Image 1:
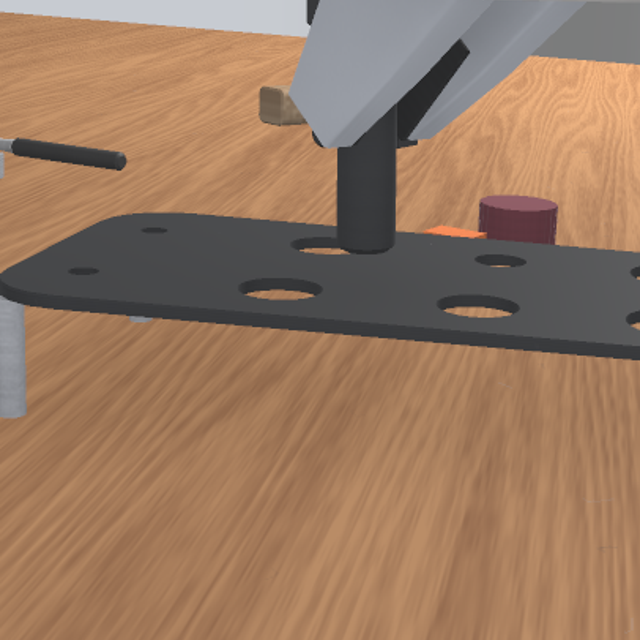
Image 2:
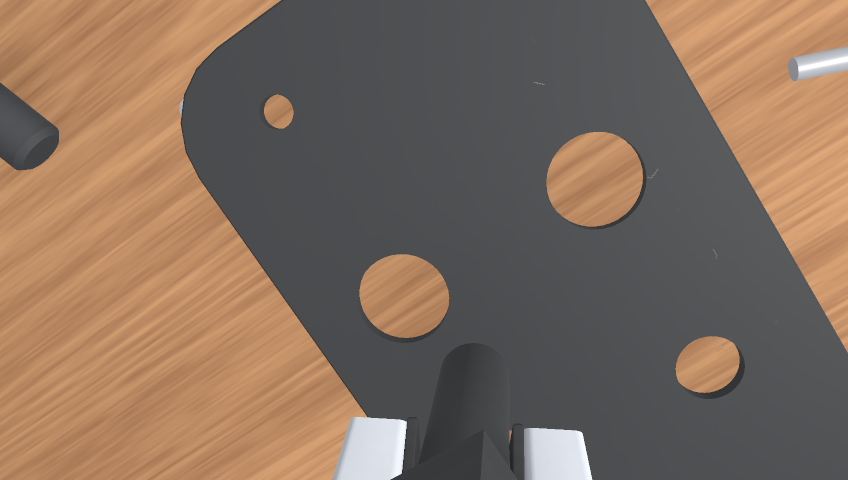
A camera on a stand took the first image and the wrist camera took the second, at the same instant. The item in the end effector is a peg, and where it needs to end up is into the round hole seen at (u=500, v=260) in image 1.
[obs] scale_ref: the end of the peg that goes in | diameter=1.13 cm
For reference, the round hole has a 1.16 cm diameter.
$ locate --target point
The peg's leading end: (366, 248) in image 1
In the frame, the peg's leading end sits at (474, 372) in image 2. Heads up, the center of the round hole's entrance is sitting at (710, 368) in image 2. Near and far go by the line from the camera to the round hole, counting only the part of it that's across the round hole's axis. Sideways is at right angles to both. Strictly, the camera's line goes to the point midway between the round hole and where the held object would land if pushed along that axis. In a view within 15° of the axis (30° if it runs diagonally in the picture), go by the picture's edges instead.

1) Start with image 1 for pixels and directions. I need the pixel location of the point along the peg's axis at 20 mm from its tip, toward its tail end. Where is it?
(367, 148)
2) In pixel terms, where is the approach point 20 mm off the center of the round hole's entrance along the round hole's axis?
(506, 171)
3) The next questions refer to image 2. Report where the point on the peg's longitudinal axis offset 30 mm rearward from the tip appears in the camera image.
(463, 469)
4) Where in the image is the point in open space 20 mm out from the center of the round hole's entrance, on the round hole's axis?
(754, 422)
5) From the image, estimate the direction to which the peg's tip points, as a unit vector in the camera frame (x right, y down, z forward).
[0.12, -0.21, 0.97]
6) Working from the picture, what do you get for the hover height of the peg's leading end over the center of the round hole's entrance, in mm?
8.0 mm
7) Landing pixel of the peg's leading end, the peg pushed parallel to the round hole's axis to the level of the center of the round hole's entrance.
(475, 354)
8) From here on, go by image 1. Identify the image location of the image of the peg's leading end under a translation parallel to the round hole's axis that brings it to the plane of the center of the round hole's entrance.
(364, 288)
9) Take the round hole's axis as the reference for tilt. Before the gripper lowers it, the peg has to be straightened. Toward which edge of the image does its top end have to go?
Right
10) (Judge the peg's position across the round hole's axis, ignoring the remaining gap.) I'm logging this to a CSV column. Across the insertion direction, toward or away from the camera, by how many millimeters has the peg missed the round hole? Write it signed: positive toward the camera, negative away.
29.5
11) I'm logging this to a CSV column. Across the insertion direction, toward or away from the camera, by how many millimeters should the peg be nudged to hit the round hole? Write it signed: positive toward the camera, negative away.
-29.5
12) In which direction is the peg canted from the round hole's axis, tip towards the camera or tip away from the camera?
away
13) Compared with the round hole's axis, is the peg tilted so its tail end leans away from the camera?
no
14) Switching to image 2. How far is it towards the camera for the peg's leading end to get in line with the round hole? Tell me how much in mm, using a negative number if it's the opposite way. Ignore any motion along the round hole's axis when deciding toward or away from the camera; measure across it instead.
-17.1
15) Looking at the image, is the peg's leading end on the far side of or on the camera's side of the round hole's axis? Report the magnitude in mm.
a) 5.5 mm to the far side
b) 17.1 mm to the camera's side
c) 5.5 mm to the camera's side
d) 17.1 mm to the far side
b
